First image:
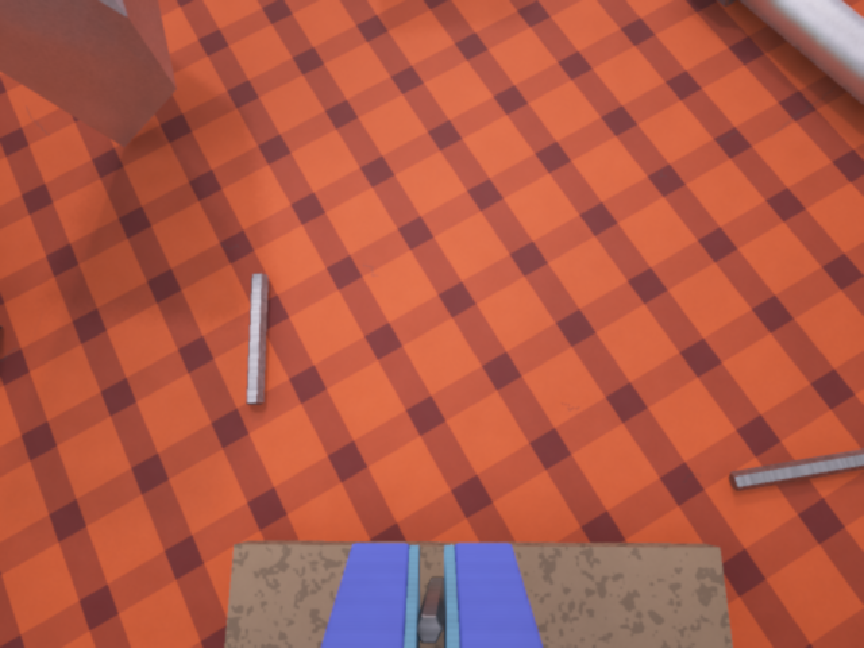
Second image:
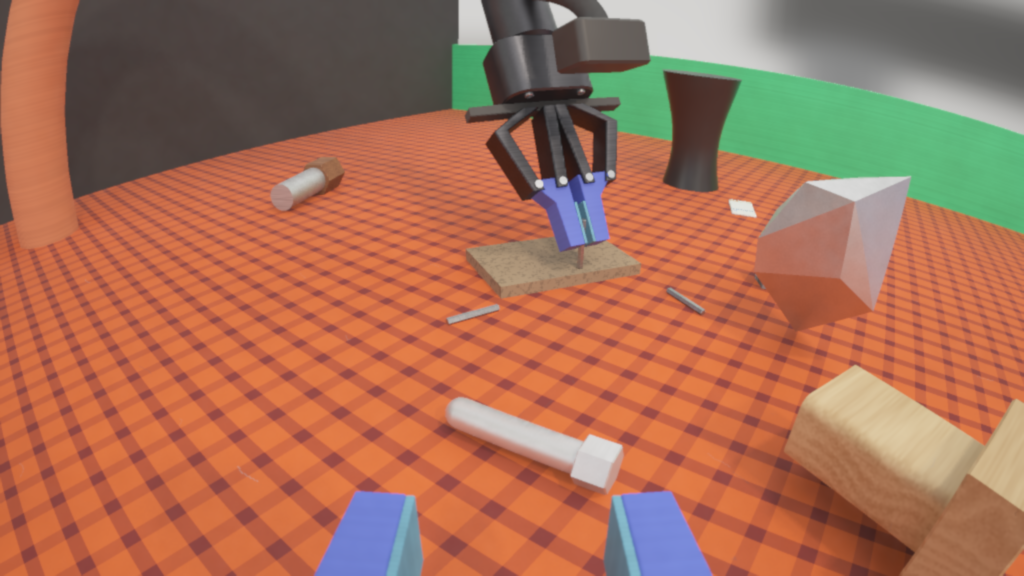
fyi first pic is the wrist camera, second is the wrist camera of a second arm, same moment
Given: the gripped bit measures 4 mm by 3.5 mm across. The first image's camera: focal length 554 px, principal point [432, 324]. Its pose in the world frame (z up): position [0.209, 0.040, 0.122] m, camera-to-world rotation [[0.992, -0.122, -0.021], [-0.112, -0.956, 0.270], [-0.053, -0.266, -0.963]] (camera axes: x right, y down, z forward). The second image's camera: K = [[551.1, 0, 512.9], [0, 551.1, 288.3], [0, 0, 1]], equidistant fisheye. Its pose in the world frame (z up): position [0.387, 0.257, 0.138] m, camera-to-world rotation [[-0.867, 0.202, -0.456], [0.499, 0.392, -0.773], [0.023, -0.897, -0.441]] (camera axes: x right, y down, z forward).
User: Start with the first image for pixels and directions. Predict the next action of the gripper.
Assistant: It's lined up and straight, so push it straight in.
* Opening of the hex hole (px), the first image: [437, 587]
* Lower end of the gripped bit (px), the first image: [437, 587]
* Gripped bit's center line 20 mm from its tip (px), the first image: [432, 612]
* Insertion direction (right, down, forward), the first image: [0.05, 0.27, 0.96]
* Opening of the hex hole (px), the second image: [579, 267]
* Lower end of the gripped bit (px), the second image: [579, 267]
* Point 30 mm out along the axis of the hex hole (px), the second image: [583, 219]
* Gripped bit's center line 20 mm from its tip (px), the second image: [582, 236]
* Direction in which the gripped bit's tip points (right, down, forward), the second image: [-0.02, 0.90, 0.44]
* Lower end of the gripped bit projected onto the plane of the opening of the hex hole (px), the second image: [579, 267]
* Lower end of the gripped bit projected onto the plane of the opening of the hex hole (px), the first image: [437, 587]
